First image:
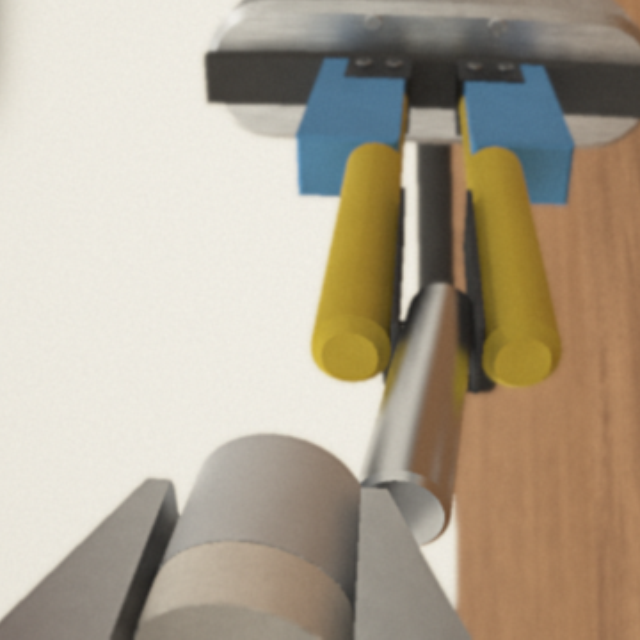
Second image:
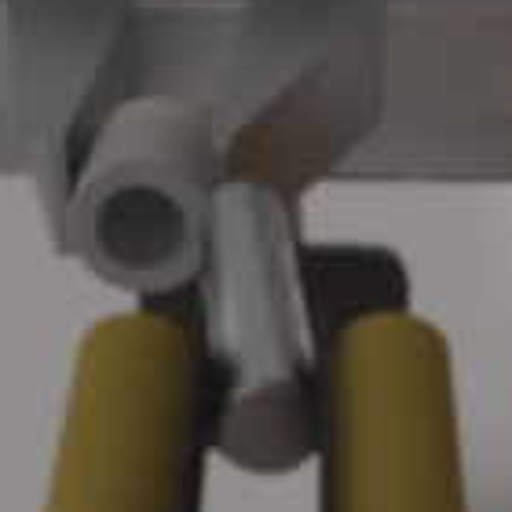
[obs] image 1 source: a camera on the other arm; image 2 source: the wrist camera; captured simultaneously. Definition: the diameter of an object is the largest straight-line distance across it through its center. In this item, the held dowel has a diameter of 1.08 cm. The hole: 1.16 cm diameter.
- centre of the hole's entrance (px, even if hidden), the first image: [279, 502]
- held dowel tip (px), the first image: [399, 515]
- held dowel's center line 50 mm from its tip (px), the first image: [441, 313]
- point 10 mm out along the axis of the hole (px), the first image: [292, 448]
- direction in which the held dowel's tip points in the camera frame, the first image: [-0.11, 0.31, -0.94]
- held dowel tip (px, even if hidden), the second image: [241, 220]
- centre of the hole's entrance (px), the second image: [140, 228]
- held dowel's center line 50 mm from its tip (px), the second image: [269, 430]
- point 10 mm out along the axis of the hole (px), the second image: [131, 262]
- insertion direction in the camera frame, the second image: [0.00, -0.46, 0.89]
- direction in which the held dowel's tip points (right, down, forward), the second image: [-0.10, -0.46, 0.88]
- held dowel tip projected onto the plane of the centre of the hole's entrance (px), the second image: [241, 218]
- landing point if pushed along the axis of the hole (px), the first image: [399, 518]

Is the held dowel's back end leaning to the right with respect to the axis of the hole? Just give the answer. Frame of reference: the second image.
yes

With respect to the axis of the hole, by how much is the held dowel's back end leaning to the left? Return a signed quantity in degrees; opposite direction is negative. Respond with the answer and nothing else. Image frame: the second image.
-6

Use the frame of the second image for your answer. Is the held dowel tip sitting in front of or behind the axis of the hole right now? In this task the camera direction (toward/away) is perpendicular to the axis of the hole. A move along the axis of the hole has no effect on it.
in front

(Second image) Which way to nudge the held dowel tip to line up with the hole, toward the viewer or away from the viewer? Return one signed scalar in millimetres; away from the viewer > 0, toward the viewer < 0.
4.1

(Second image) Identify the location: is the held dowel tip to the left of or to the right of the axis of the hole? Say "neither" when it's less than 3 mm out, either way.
right

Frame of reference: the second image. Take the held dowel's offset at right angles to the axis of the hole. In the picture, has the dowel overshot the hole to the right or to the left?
It has overshot to the right.

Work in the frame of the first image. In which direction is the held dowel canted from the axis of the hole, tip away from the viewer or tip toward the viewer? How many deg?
away, 1 degree

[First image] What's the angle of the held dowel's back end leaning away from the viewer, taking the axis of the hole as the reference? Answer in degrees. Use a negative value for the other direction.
-1
